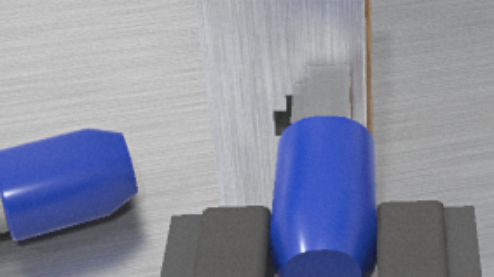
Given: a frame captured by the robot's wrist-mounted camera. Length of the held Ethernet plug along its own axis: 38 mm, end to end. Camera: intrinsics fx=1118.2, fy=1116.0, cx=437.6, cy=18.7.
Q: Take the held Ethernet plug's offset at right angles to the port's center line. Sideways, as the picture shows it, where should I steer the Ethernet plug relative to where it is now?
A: Further left

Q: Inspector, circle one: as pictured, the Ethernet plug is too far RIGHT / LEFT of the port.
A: Right

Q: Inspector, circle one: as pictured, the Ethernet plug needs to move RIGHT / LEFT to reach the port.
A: Left

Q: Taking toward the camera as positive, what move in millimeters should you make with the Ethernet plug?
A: -6.7 mm
